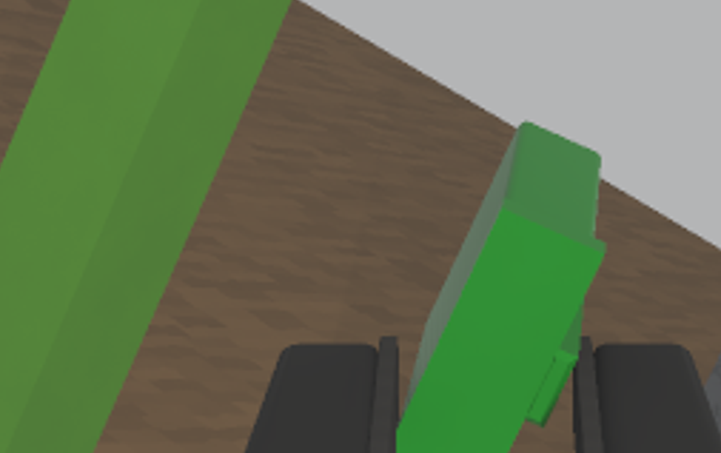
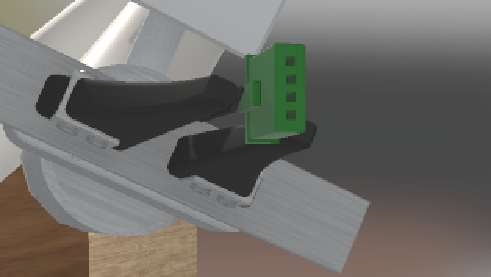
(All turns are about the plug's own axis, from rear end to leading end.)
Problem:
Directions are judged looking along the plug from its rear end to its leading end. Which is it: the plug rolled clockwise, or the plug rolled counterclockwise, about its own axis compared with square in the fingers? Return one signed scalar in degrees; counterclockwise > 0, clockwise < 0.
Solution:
-24
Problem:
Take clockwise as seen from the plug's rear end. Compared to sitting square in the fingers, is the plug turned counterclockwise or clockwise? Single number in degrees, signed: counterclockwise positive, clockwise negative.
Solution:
-24
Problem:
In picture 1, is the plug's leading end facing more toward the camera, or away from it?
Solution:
Away
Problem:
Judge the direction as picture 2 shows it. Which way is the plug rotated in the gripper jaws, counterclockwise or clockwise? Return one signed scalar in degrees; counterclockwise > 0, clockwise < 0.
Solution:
24
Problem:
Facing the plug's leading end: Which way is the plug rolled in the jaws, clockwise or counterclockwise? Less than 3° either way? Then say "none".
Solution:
Counterclockwise
